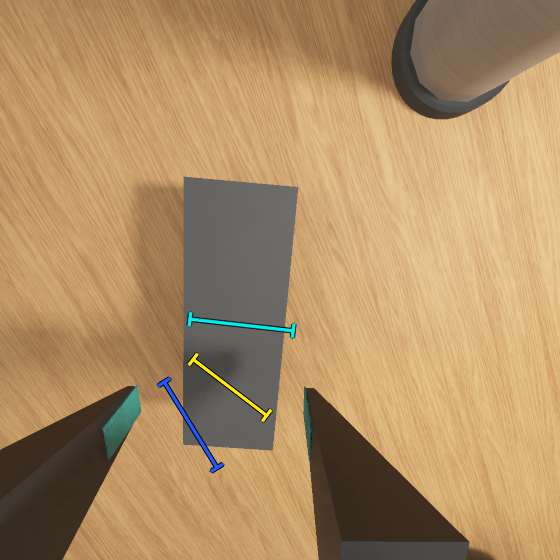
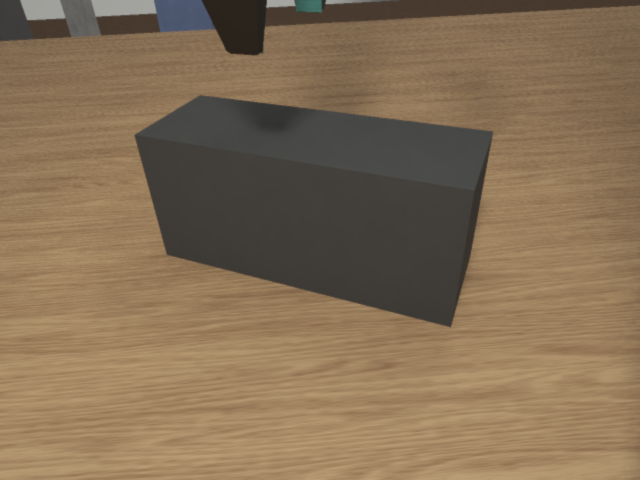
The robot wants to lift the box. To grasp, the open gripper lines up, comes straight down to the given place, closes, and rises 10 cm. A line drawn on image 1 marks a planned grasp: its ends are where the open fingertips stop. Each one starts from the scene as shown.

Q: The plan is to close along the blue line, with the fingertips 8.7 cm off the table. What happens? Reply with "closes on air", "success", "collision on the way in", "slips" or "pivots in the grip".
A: closes on air

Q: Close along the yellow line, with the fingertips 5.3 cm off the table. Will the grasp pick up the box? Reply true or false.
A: false
